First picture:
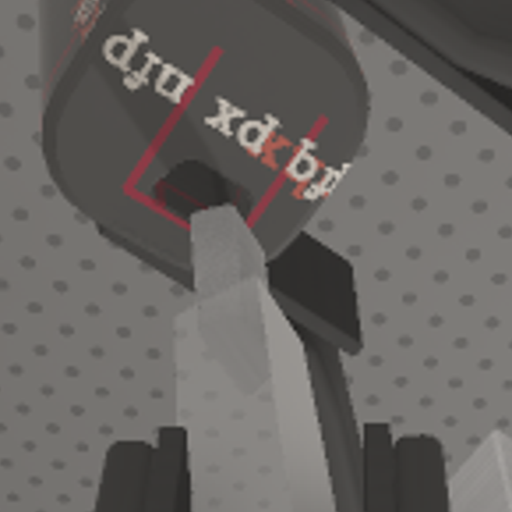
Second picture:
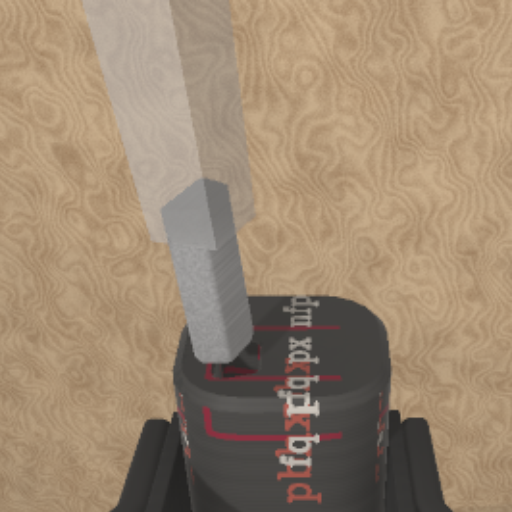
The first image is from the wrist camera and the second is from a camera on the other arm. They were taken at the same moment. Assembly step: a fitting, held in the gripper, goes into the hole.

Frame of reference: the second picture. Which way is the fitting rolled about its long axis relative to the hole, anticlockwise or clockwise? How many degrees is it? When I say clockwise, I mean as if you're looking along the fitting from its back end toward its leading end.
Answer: 26° clockwise

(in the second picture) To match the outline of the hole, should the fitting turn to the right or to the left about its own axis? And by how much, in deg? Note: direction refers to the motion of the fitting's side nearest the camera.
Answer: 26° right

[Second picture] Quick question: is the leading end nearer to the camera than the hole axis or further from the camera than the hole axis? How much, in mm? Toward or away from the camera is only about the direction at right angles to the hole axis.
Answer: 2 mm nearer

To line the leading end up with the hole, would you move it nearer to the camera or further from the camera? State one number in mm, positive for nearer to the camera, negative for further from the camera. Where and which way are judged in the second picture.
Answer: -2

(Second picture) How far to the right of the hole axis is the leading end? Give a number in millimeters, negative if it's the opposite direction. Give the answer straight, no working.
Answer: -1

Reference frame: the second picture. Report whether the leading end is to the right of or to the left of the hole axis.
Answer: left

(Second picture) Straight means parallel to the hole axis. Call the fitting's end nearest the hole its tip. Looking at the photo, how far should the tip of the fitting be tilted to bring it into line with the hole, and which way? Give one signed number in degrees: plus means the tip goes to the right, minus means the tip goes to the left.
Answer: -5°
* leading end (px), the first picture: (229, 234)
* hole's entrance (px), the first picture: (205, 198)
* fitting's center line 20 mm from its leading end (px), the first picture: (246, 395)
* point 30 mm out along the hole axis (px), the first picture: (245, 415)
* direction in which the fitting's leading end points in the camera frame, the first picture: [-0.12, -0.73, 0.67]
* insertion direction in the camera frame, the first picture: [-0.16, -0.67, 0.73]
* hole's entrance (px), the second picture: (237, 356)
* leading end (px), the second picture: (228, 348)
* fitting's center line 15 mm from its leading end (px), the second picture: (198, 199)
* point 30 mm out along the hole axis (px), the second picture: (210, 27)
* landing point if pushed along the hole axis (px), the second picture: (230, 368)
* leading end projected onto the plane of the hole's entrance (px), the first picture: (226, 219)

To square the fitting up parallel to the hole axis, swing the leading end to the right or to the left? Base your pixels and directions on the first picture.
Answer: left
